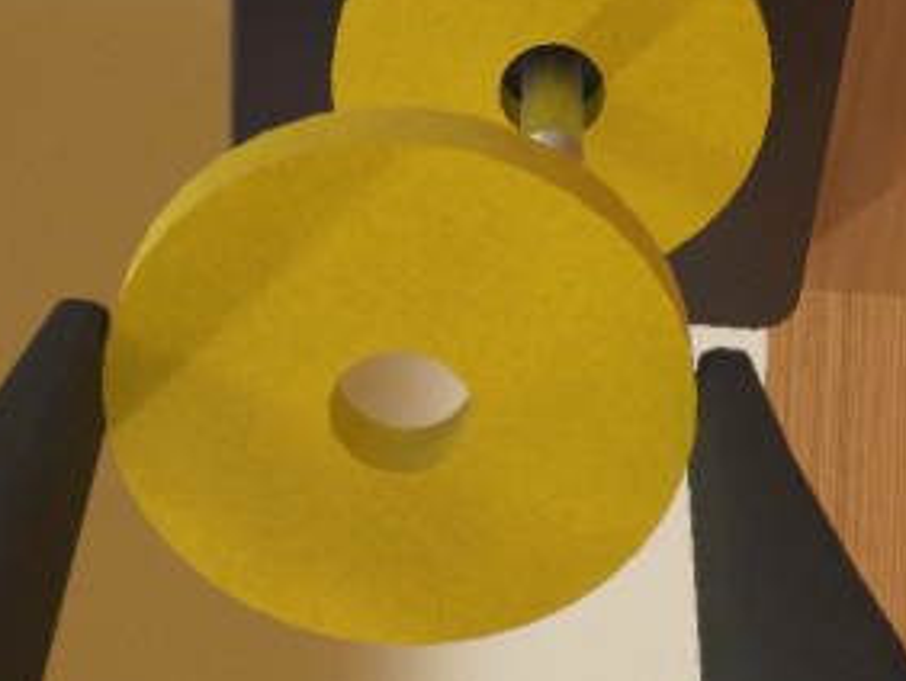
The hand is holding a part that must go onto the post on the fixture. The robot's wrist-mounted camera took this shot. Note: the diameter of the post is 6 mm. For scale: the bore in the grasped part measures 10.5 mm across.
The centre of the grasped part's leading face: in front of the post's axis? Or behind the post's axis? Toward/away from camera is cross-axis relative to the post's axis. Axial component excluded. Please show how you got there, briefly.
Leading end at (405, 369), post at (551, 165)
Gap along the axis ≈ 42.1 mm
Pushed straight on, it lands at (431, 116)
Its miss has a component of 42.6 px toward the viewer
Scale that way ≈ 9.76 px/mm
Offset = 42.6 / 9.76 = 4.4 mm
Final answer: in front

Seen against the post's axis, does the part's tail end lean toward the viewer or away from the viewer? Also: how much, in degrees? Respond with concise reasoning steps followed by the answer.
If it were straight, the part would be seen about 34° from end-on
It's seen about 32° from end-on
Its tail end leans 34 - 32 = 2° toward the viewer, so its leading end points away from the viewer
Final answer: 2° toward

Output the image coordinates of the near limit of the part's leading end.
(412, 105)

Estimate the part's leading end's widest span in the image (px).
575

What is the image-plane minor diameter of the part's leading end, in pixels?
488

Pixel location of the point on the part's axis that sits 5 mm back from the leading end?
(401, 405)

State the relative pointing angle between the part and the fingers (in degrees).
4

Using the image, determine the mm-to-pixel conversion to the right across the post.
10.8

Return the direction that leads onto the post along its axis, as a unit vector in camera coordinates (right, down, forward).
[0.00, -0.59, 0.81]

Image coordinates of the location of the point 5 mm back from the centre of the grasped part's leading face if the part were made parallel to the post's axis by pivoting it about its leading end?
(401, 407)

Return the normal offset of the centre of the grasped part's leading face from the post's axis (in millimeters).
12.1

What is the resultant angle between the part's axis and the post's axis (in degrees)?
2
